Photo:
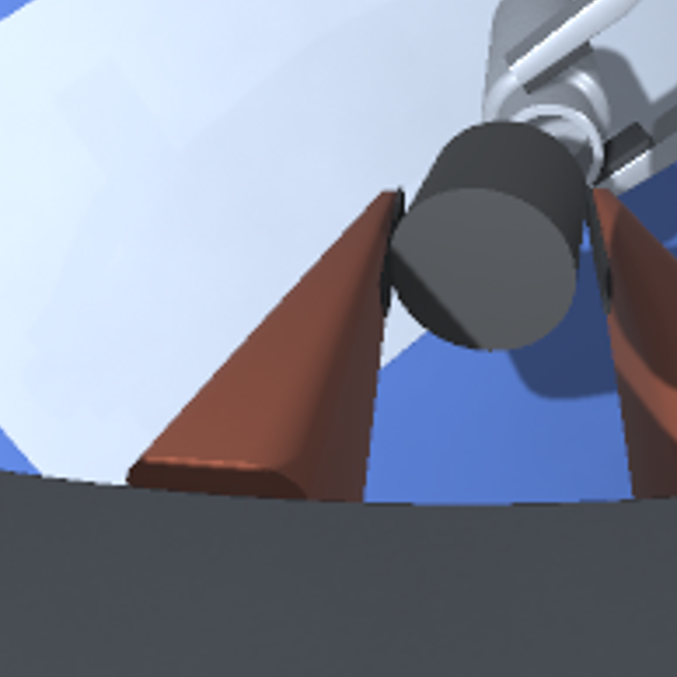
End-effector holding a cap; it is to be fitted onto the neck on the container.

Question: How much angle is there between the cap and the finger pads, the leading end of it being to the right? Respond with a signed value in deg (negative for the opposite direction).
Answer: +10

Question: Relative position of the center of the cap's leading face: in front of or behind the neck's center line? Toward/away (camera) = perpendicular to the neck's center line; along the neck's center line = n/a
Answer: In front

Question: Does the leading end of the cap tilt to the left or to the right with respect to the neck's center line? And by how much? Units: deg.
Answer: 8 deg right

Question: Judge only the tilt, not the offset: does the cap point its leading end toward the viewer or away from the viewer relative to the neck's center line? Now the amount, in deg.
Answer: 0 deg

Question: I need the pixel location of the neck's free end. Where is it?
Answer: (548, 156)

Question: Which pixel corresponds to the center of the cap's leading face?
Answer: (507, 194)

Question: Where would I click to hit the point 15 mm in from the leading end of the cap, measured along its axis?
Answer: (494, 234)

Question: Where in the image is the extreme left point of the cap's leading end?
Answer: (430, 192)

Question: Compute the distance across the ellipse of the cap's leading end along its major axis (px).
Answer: 160

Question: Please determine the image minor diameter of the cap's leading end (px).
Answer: 141
